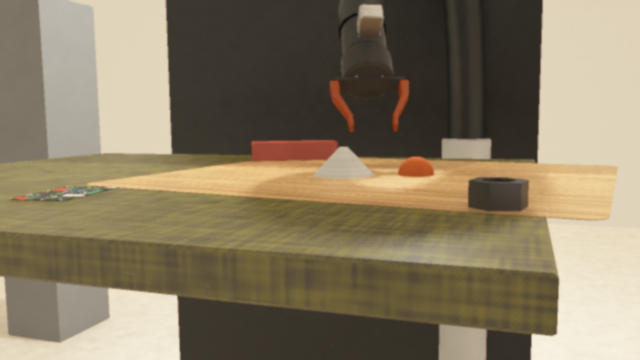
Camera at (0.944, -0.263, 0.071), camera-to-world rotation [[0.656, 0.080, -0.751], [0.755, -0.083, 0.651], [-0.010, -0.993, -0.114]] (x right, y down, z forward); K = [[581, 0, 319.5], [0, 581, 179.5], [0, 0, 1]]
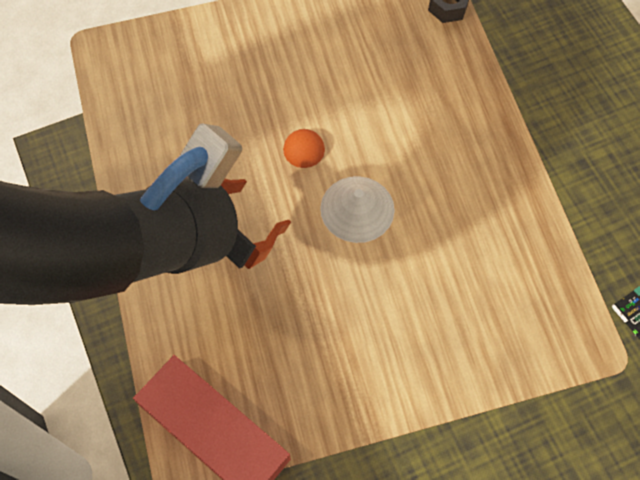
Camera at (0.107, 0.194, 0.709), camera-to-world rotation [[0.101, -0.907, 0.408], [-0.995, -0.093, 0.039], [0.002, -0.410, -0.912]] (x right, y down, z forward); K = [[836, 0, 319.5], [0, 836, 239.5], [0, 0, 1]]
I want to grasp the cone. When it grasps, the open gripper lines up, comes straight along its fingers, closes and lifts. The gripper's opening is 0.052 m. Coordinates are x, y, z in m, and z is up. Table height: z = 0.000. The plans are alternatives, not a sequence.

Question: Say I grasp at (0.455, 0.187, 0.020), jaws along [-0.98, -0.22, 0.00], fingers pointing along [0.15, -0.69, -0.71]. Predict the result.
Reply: A finger hits the cone on the way in.

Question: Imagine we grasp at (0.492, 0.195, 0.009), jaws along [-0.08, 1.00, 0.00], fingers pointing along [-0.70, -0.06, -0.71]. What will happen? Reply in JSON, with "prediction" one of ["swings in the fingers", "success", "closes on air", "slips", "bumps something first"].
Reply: {"prediction": "closes on air"}

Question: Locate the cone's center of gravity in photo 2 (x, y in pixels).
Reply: (357, 204)
